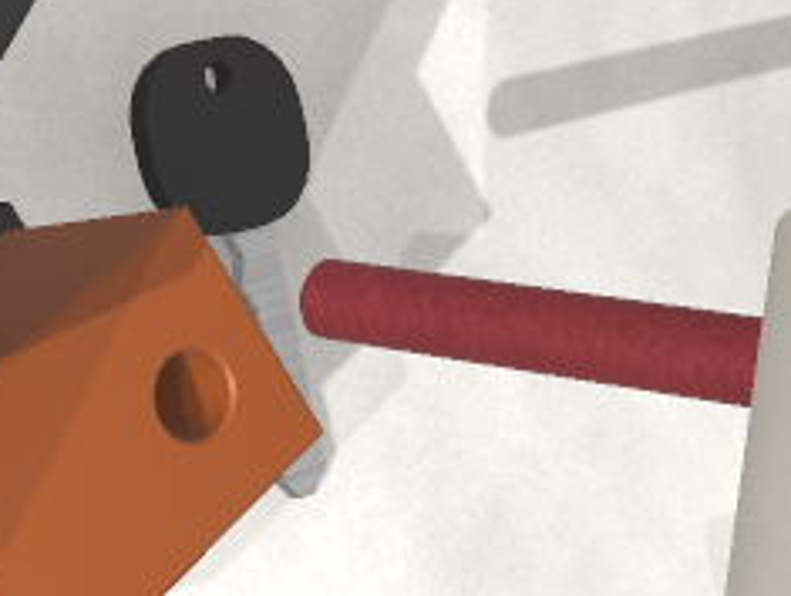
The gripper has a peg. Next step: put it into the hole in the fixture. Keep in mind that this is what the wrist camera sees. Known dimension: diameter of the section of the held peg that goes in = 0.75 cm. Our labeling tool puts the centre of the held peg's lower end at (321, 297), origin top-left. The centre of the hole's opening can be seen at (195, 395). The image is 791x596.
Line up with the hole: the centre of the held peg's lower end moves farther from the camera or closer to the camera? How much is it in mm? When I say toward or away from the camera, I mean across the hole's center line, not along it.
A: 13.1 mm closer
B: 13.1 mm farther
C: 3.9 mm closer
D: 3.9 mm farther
A
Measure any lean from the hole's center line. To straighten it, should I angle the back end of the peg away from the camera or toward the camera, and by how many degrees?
Toward the camera, 11 degrees
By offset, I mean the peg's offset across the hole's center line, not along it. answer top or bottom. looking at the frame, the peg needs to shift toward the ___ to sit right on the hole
bottom
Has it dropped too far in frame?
No
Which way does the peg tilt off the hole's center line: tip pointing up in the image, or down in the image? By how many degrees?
Up, 10 degrees
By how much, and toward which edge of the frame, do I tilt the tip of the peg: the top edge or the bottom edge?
10° toward the bottom edge
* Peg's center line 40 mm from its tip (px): (694, 353)
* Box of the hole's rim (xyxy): [157, 349, 232, 441]
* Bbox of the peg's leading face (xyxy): [299, 264, 342, 330]
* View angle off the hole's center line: 36 degrees
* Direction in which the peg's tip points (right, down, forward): [-0.86, -0.10, 0.50]
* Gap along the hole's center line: 2.4 mm
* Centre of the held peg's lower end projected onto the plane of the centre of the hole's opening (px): (305, 298)
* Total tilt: 15 degrees
